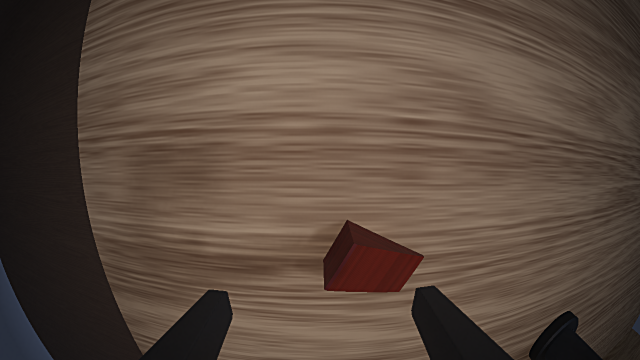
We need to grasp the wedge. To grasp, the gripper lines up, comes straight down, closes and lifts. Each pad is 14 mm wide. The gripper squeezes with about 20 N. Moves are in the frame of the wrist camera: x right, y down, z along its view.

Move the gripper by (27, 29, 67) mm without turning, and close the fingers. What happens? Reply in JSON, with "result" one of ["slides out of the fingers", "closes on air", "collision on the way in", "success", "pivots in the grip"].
{"result": "slides out of the fingers"}

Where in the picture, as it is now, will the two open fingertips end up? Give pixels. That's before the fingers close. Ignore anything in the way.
(311, 297) and (412, 290)

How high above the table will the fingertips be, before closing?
20 mm
